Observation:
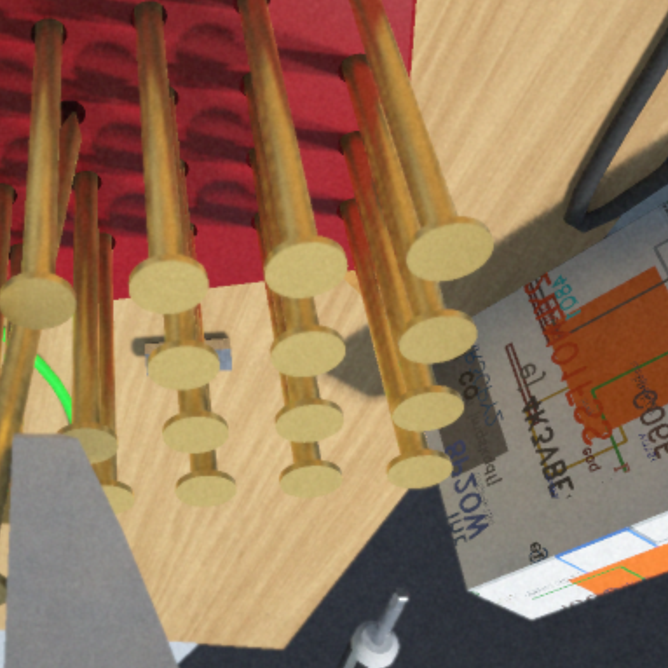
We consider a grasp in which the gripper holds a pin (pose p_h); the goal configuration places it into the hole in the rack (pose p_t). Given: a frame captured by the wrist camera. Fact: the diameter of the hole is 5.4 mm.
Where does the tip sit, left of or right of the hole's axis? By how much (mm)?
0.8 mm right

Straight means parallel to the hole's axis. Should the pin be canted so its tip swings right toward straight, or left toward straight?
Left
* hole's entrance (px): (68, 113)
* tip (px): (74, 113)
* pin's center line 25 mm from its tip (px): (49, 223)
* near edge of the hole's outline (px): (68, 99)
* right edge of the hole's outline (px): (85, 114)
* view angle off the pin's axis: 38.6°

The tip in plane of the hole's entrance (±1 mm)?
yes
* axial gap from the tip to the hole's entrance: 0.2 mm
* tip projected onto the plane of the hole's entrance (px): (74, 112)
